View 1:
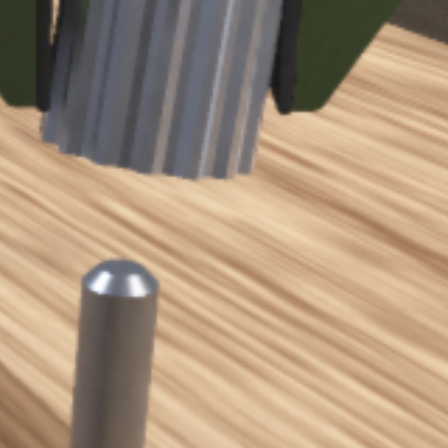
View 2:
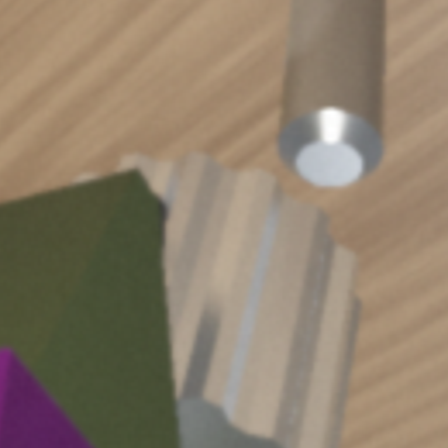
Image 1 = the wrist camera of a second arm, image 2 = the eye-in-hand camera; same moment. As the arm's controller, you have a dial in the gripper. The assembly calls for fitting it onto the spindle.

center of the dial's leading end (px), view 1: (146, 149)
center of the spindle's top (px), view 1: (122, 267)
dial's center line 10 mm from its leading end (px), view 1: (164, 45)
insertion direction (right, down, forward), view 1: [-0.07, 0.94, 0.33]
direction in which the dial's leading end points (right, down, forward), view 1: [-0.16, 0.95, 0.26]
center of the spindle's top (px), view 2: (329, 164)
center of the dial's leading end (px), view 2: (200, 272)
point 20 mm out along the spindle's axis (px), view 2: (315, 418)
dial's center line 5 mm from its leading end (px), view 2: (184, 332)
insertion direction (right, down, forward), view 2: [0.10, -0.64, 0.76]
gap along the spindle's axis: 9.1 mm
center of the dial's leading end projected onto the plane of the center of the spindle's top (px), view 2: (214, 168)
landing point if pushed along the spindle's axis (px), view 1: (138, 240)
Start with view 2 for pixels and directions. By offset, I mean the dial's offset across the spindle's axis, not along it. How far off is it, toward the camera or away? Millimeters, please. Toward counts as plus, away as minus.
-1.5 mm
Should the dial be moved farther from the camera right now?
No
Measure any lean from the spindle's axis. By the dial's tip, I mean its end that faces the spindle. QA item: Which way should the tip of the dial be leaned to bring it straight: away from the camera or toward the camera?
The tip should be leaned 3° toward the camera.
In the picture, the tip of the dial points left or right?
right
